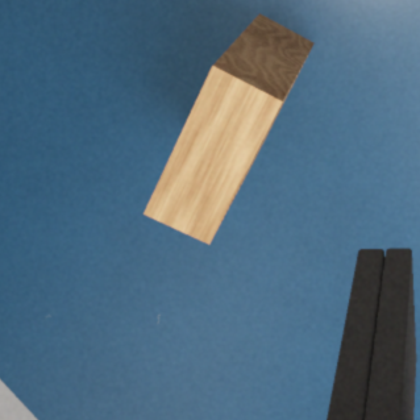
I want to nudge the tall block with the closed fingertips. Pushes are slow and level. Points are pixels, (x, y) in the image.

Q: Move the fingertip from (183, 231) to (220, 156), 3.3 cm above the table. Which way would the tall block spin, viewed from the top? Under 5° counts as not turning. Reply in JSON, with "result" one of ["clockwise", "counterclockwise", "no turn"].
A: {"result": "no turn"}
